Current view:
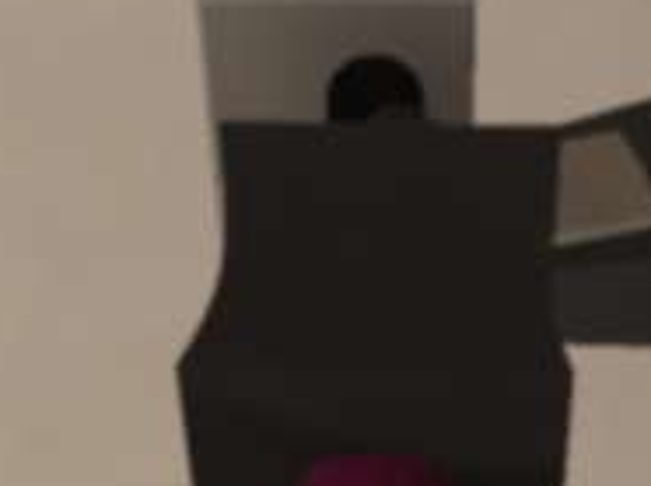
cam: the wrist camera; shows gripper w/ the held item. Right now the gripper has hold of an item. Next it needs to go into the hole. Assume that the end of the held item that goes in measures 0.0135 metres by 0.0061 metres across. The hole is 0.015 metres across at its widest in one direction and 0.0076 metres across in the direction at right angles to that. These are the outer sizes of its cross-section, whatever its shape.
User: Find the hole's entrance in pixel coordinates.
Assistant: [376, 135]
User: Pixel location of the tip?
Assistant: [399, 166]
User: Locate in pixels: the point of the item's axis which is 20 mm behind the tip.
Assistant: [392, 300]
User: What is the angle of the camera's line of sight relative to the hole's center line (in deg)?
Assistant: 33
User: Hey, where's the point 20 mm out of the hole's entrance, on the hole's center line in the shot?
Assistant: [372, 269]
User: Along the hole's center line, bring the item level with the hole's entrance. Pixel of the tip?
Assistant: [399, 164]
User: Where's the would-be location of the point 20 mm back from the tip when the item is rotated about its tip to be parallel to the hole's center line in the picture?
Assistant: [397, 300]
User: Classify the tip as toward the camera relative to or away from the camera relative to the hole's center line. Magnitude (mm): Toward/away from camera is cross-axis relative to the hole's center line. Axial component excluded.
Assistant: 3.0 mm away
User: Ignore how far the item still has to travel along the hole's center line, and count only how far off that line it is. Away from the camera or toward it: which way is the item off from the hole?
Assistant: away
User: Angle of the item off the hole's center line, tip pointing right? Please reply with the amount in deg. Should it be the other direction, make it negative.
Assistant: +1
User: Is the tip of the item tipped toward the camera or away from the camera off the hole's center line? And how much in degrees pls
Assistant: 0°
